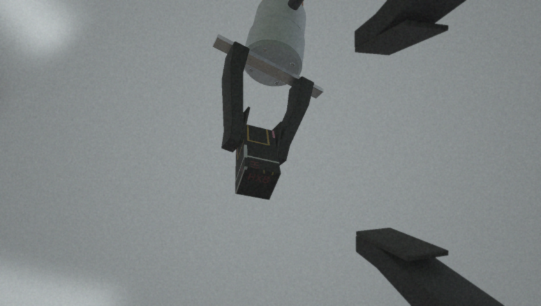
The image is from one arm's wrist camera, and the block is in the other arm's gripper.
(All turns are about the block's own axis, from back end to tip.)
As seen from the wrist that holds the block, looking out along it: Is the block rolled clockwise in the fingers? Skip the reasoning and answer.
Yes
